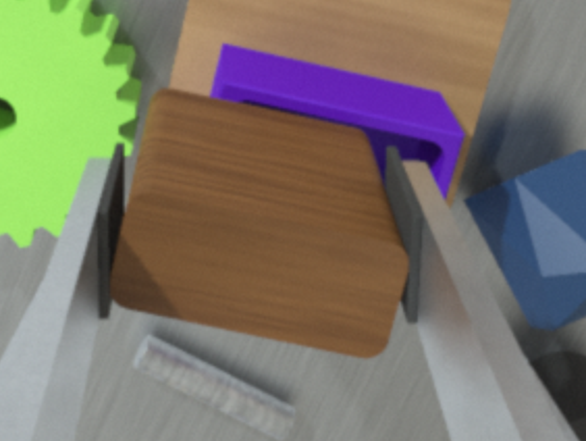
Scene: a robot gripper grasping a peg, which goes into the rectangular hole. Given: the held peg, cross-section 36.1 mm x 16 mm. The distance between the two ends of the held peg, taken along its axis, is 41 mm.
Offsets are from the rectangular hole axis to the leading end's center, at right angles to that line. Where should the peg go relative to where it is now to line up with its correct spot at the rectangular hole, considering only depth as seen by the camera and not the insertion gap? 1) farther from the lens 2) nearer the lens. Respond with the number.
1

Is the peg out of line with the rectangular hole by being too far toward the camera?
Yes

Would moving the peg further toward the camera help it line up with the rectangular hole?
No

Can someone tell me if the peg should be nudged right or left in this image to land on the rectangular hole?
It should be nudged right.

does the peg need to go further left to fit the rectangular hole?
no

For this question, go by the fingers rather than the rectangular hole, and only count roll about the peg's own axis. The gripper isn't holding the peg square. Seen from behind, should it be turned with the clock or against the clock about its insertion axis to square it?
It should be turned against the clock.

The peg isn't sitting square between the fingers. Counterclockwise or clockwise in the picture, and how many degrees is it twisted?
Clockwise, 12°

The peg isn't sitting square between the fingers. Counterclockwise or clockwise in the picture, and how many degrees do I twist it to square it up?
Counterclockwise, 12°
